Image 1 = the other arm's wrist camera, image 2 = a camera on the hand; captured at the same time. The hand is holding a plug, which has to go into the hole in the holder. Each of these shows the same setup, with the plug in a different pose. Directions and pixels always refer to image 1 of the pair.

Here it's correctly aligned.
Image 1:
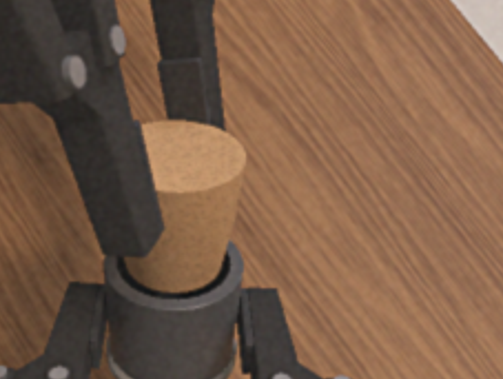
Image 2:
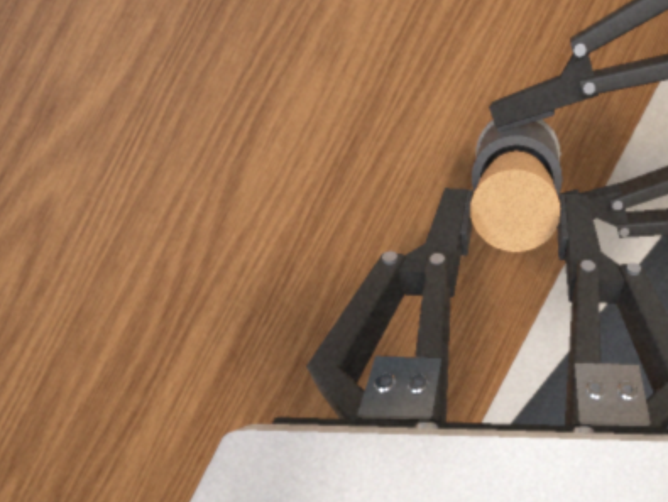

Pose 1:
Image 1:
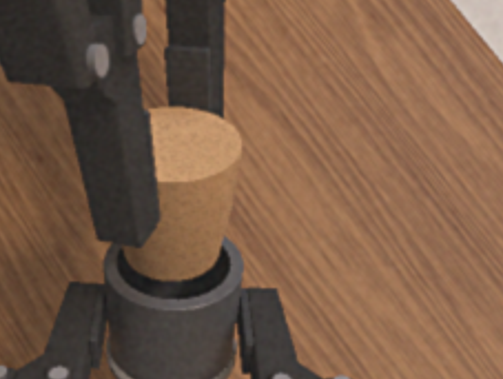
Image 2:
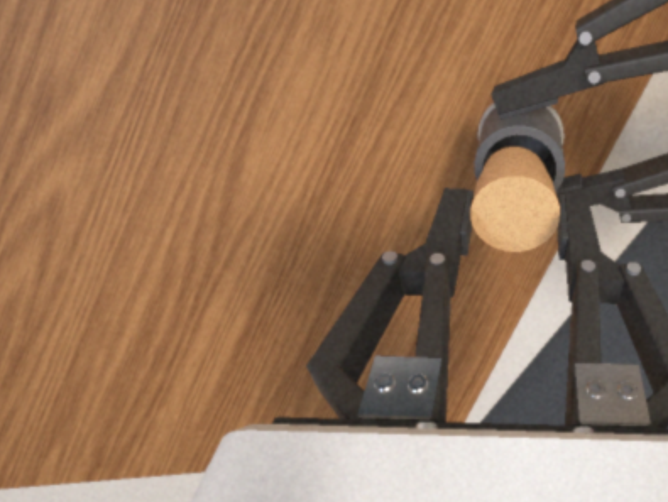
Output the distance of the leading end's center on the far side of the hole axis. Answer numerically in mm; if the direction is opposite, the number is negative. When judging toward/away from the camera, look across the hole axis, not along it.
2.7

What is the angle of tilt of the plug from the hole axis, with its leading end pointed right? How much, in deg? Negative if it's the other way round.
1

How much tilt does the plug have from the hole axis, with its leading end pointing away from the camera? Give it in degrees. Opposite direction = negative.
2

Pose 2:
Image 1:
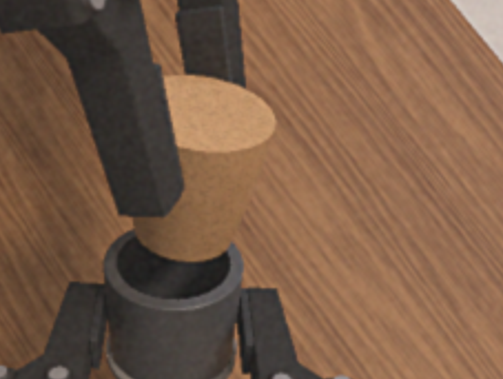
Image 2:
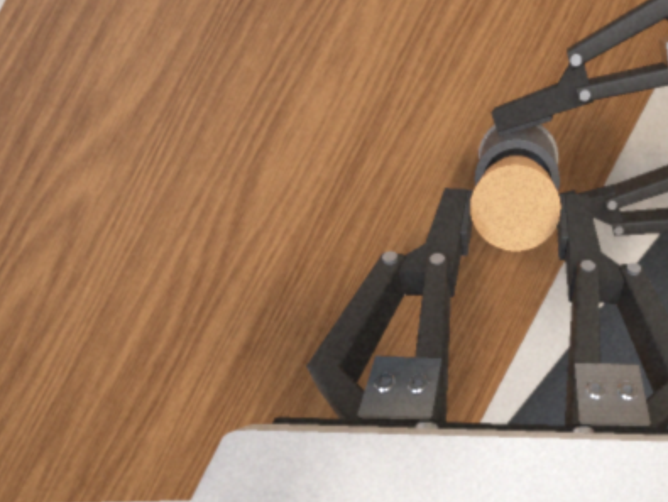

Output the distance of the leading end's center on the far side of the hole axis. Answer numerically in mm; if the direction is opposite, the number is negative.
-0.8

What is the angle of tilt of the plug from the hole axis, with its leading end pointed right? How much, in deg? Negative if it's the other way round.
-5

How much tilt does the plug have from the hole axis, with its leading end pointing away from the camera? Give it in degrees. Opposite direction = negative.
2

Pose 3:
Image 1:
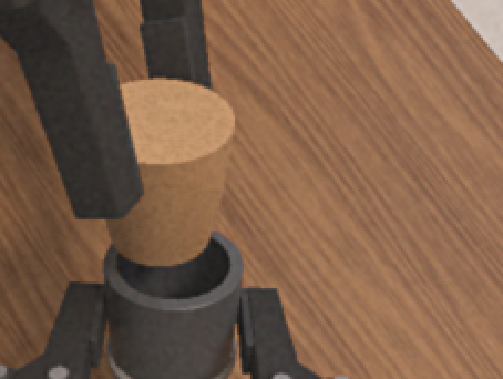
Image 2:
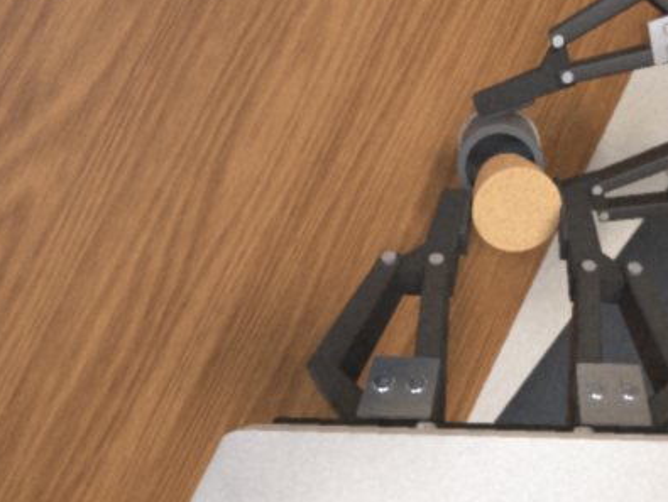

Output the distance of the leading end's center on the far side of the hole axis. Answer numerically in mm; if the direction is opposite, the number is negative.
-1.2

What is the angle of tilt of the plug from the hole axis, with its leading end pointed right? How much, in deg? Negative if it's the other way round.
0

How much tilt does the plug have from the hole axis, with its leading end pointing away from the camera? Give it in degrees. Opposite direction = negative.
5
